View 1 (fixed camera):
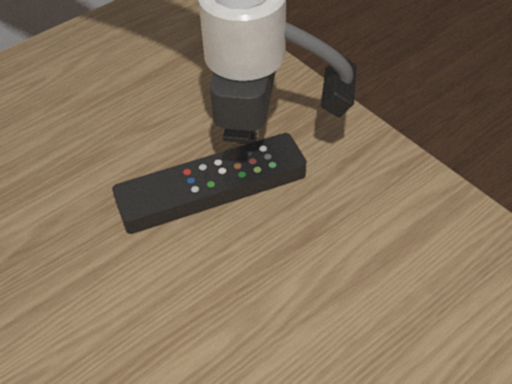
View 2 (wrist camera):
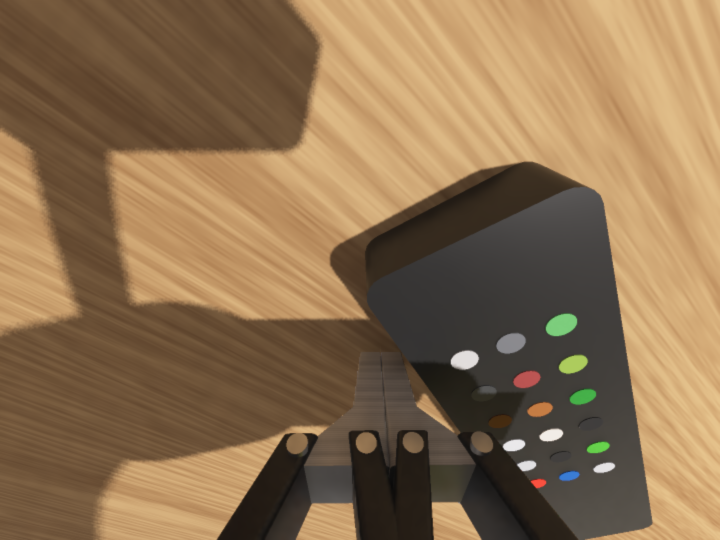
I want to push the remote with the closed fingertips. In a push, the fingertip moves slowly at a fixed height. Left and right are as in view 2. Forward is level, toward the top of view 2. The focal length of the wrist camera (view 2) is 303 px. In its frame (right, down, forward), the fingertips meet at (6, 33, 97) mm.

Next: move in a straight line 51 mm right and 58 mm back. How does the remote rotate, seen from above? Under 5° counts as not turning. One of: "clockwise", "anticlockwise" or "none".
none

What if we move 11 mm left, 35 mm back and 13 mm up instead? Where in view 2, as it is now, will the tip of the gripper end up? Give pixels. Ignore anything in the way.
(347, 469)
